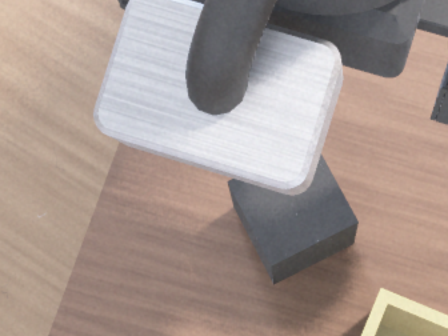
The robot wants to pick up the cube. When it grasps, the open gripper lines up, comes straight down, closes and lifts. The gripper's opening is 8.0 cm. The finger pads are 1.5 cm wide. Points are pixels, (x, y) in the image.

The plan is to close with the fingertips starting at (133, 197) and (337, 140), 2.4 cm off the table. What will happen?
It slips out as the fingers close.
